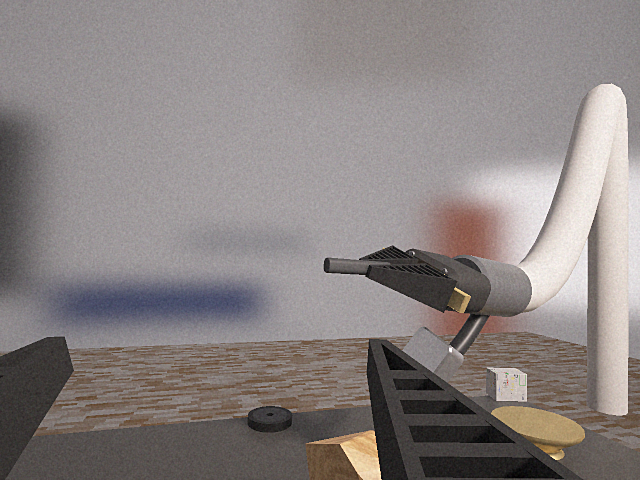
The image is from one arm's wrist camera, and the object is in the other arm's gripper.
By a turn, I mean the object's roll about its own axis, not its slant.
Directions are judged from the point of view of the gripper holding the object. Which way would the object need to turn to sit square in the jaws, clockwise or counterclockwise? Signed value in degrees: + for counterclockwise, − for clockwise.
20.7
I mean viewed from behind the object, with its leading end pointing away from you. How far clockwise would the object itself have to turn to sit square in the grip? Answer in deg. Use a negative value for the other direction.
-20.7
